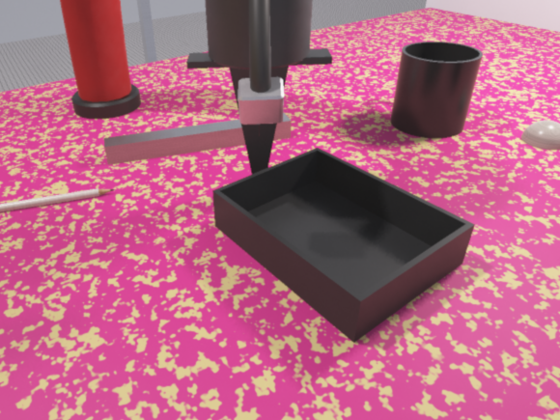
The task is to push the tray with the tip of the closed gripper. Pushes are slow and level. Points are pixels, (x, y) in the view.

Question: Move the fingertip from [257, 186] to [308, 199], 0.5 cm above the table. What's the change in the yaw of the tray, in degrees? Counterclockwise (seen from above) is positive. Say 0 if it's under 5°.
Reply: -15
